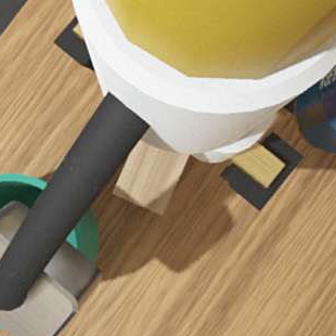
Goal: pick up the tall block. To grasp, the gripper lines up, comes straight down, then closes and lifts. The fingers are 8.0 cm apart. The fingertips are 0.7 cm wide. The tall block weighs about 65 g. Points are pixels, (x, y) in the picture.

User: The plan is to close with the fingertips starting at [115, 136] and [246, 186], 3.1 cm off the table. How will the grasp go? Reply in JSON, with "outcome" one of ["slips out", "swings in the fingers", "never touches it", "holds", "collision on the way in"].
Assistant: {"outcome": "holds"}
